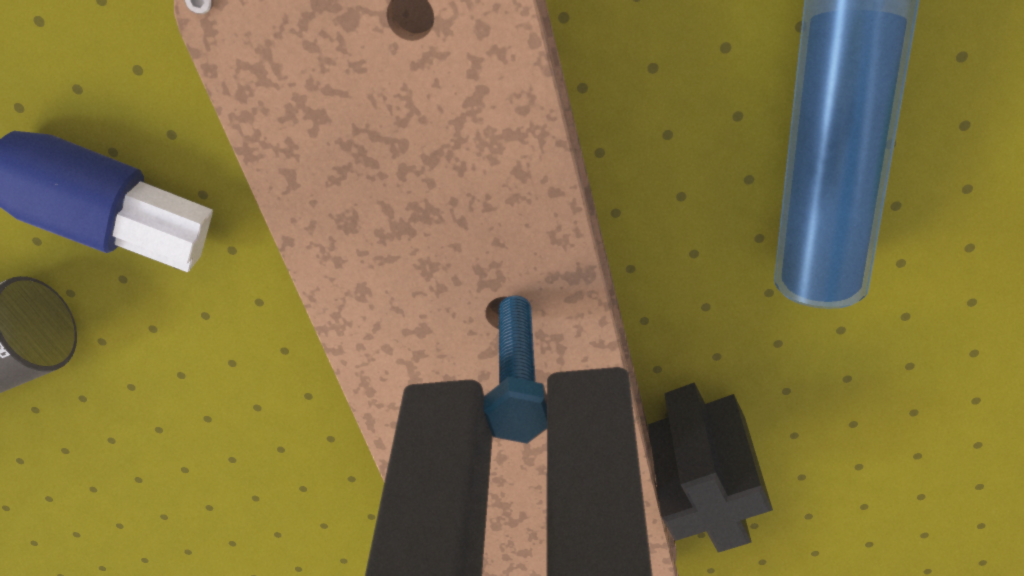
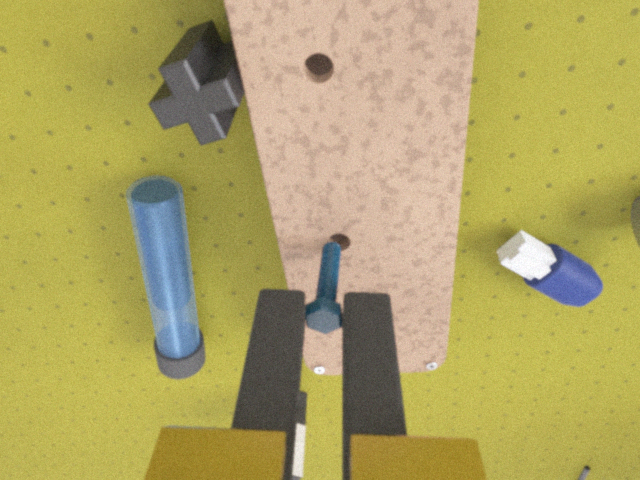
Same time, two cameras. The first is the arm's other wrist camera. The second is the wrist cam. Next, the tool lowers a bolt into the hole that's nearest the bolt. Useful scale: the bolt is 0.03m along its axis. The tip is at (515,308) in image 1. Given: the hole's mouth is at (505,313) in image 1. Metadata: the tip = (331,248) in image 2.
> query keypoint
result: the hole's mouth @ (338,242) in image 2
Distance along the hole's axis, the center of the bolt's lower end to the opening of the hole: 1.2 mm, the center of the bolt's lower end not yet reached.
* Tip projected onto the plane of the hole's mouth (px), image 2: (331,246)
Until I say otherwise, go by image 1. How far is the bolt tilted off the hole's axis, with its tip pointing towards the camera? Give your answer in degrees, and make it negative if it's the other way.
2
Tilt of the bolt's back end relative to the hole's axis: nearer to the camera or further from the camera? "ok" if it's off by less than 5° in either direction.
ok
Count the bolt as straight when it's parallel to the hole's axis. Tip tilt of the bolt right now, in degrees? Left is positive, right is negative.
+4°
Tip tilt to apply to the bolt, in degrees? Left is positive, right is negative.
-4°
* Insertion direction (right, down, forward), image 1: [0.05, -0.50, 0.86]
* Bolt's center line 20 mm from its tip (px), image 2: (326,294)
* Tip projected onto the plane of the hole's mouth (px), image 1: (515,304)
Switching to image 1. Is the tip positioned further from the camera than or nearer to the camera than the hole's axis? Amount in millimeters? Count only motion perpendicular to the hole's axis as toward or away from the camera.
2.1 mm nearer
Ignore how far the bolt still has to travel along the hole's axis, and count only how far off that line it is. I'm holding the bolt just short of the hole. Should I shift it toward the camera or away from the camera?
I should shift it away from the camera.
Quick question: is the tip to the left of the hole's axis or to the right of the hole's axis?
Right
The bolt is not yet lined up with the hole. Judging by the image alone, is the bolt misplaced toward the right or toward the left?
Toward the right
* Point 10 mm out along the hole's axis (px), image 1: (501,344)
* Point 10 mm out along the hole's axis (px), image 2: (338,264)
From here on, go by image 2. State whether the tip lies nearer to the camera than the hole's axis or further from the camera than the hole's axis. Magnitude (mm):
1.6 mm further
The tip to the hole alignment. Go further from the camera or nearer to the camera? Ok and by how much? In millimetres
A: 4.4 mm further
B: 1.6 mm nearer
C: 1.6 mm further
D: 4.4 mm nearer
B
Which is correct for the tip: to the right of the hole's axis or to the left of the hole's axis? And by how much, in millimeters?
2.1 mm left
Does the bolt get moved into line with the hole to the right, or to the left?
right
